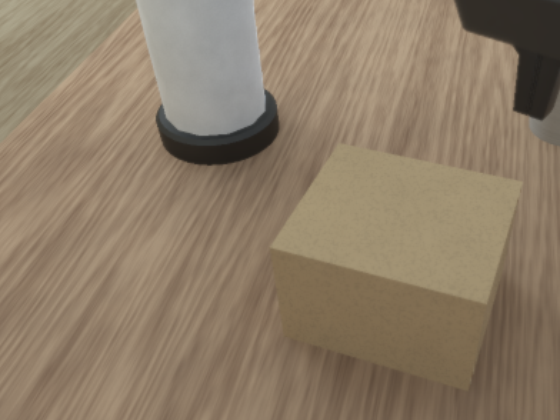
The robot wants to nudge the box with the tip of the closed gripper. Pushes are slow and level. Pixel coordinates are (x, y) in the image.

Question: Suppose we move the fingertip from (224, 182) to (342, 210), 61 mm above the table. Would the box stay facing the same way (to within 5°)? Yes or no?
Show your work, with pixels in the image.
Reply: In the image, it goes mostly right.
The center of mass is at (400, 260). Projected to the push's height, it's at (402, 224).
The push's line passes through the center of mass.
Pushing right, through the center of mass, slides it with almost no turn.
Answer: Yes
